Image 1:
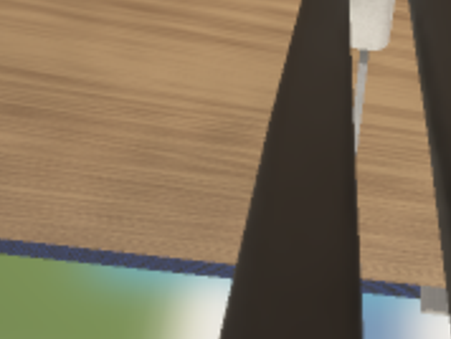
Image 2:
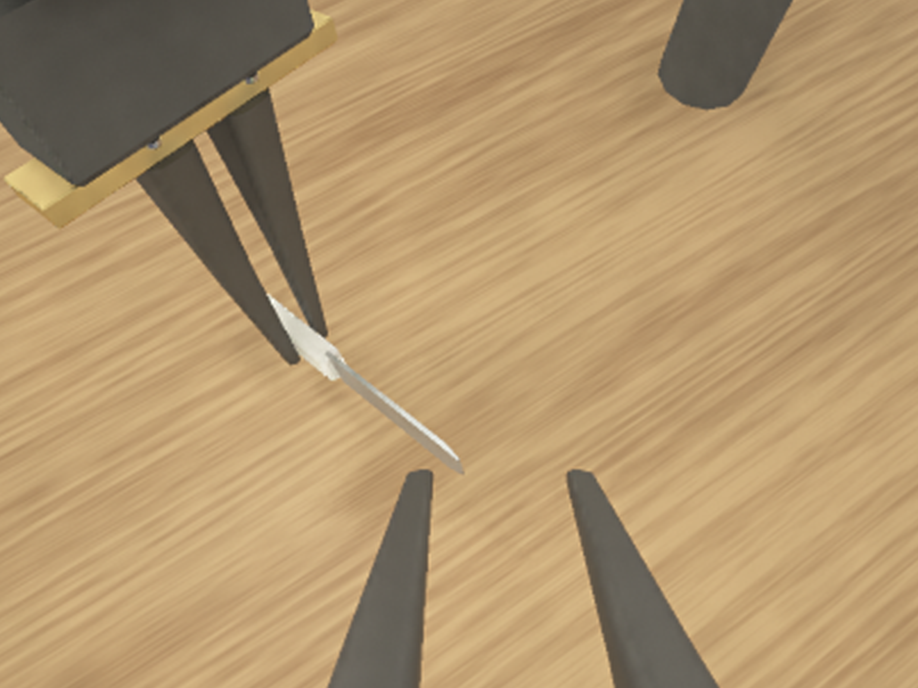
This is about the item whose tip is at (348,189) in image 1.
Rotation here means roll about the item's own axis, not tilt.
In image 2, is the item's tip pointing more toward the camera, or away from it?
toward
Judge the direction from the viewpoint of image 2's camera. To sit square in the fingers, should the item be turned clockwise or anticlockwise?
clockwise
